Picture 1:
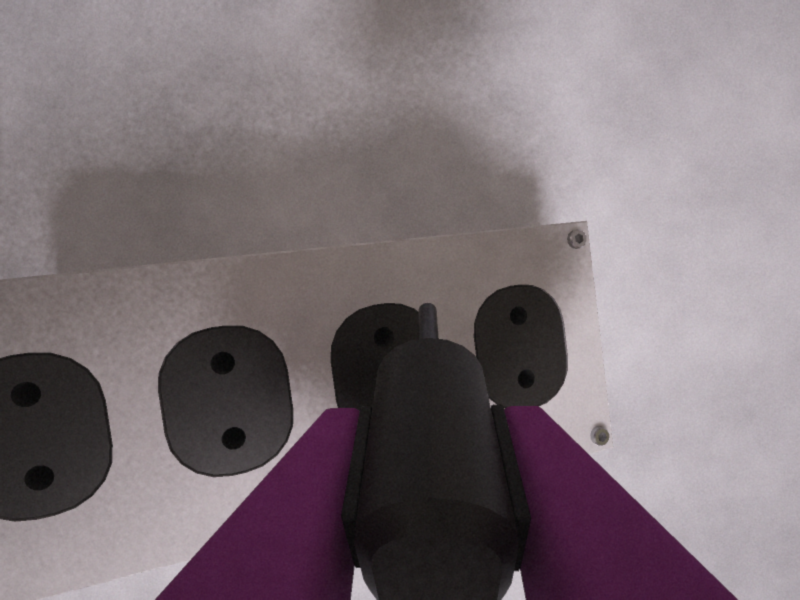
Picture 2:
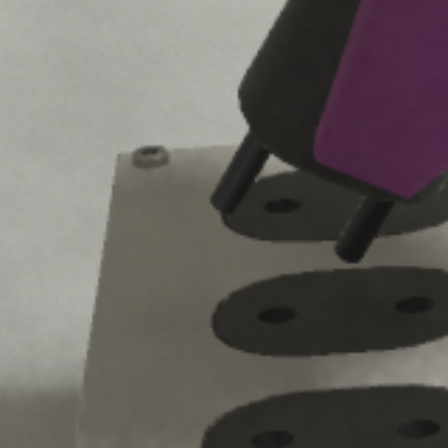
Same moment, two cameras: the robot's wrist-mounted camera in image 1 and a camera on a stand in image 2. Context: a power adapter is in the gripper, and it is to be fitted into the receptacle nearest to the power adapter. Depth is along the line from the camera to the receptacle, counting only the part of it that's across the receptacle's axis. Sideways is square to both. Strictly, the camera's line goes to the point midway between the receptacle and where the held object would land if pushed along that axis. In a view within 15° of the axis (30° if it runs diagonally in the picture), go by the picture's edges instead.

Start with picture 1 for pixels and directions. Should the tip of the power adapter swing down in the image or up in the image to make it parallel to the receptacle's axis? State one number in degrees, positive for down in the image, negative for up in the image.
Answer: 34.4

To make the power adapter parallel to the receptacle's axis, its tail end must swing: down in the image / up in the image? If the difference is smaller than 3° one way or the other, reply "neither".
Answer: Up

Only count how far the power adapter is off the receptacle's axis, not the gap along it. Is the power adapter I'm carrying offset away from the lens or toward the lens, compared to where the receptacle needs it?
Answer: It's offset away from the lens.

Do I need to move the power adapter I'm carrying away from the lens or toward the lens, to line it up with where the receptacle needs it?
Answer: I need to move it toward the lens.

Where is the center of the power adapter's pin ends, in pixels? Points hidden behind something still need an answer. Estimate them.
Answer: (428,340)

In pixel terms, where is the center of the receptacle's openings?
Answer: (388,371)

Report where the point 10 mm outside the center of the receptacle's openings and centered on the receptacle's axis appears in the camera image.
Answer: (396,379)

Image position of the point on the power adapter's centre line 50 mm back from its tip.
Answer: (435,559)

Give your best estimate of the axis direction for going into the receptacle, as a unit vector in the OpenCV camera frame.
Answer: [-0.22, 0.00, 0.97]

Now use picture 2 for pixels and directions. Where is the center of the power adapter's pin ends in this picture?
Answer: (284,230)

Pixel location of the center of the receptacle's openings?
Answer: (346,310)

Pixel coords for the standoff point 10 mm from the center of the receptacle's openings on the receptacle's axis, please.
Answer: (340,243)

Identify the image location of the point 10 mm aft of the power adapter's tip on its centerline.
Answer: (314,181)

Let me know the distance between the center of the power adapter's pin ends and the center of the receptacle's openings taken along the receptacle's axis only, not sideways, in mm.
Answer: 8.6 mm

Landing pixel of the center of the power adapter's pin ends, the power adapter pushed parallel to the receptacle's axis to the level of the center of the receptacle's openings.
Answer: (290,286)

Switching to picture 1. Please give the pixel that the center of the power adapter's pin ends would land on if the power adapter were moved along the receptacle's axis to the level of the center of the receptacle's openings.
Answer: (419,337)
